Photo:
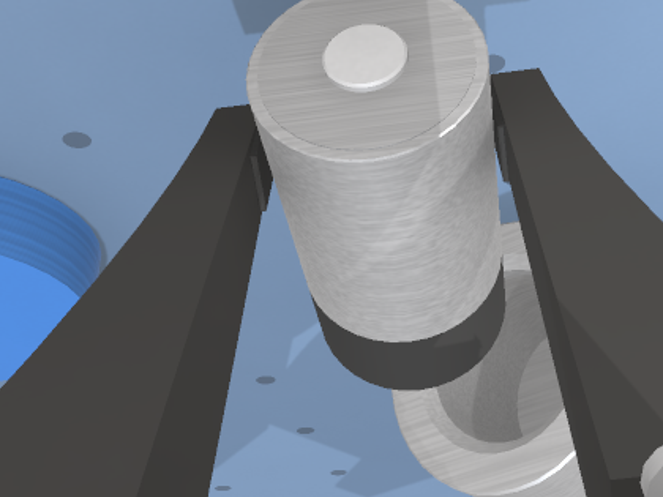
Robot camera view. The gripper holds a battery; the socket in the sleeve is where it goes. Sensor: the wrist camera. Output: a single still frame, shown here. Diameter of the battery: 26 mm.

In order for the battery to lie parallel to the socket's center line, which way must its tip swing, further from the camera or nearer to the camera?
Nearer
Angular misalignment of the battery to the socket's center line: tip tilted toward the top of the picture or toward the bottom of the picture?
Down
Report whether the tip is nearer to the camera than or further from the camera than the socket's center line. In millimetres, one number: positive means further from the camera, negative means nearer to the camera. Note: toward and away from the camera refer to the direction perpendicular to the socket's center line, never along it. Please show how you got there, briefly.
Tip at [411, 302], socket at [497, 348]
Gap along the axis ≈ 25.4 mm
Pushed straight in, it lands at [511, 356]
Its miss has a component of 16.2 px nearer to the camera
Scale that way ≈ 5.29 px/mm
Offset = 16.2 / 5.29 = 3.1 mm
Answer: -3.1
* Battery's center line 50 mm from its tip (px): [365, 61]
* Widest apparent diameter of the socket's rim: 178 px
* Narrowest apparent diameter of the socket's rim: 140 px
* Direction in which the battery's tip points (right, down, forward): [0.12, 0.70, 0.70]
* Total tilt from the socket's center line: 32 degrees
